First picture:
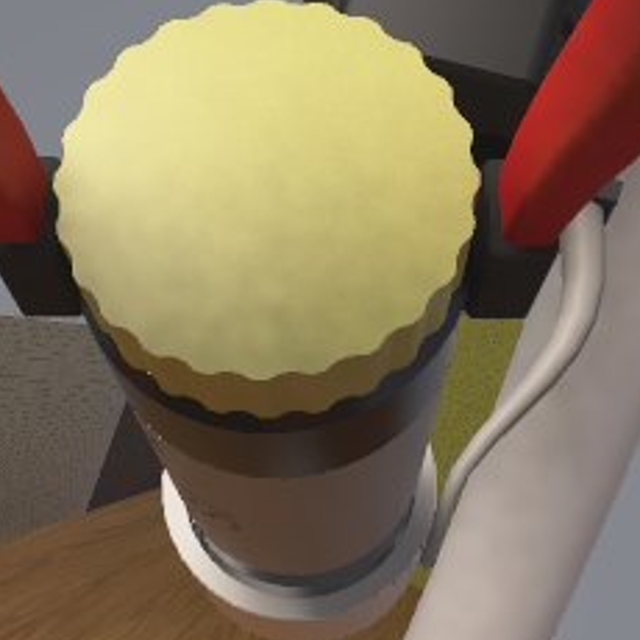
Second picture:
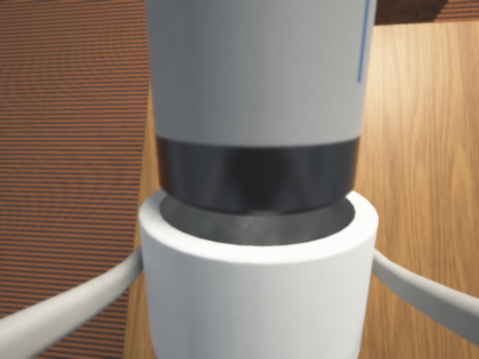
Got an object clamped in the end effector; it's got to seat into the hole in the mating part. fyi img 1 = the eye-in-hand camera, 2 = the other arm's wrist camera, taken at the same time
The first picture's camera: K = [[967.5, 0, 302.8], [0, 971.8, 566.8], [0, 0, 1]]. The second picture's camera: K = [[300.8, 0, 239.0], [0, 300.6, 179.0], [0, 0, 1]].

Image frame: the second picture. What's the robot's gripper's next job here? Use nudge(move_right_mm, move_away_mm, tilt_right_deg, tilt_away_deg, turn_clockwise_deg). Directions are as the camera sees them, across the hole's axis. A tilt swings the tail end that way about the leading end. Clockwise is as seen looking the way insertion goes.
nudge(0.3, 0.3, 0, 0, 0)
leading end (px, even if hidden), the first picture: [299, 475]
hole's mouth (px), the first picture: [299, 484]
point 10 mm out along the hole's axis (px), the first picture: [297, 471]
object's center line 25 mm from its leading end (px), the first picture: [295, 439]
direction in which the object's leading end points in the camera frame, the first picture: [0.03, 0.22, 0.98]
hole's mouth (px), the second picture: [255, 200]
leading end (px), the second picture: [255, 182]
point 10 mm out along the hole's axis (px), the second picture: [256, 167]
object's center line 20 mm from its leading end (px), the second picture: [256, 112]
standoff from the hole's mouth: 6 mm
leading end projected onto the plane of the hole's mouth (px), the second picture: [254, 200]
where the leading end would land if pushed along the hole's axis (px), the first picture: [300, 483]
